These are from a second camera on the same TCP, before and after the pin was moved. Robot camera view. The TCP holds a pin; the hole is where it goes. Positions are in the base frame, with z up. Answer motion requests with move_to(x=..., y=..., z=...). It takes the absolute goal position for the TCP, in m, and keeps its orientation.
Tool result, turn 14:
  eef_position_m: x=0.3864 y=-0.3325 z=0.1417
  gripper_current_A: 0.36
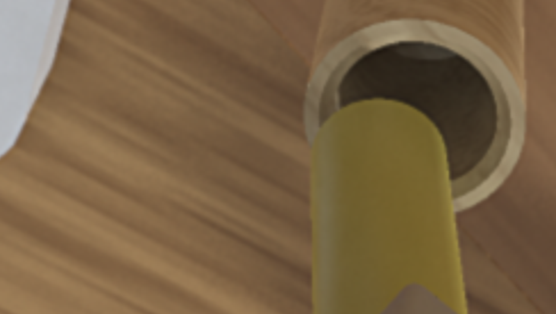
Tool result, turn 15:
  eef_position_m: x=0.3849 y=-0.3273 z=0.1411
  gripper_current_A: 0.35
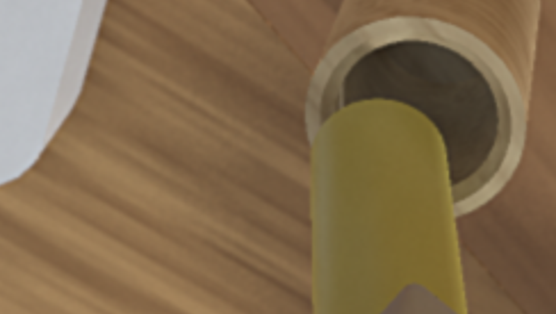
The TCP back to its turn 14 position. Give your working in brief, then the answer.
Now at x=0.3849 y=-0.3273 z=0.1411
Move by x=0.0015 y=-0.0052 z=0.0006
x: 0.3849 + 0.0015 = 0.3864
y: -0.3273 - 0.0052 = -0.3325
z: 0.1411 + 0.0006 = 0.1417
So: move_to(x=0.3864, y=-0.3325, z=0.1417)
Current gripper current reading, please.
0.35 A
